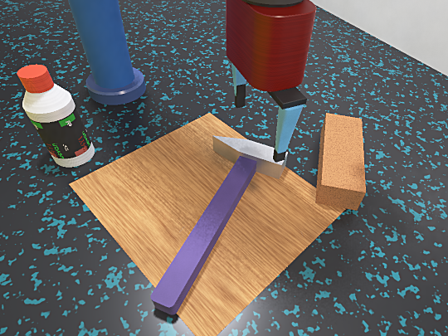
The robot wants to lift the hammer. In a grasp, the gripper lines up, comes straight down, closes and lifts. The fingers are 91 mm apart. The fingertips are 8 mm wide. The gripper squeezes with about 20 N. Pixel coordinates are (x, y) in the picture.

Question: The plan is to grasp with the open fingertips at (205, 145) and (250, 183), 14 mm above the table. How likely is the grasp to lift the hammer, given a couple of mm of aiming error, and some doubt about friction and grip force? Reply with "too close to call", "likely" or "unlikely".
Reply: likely
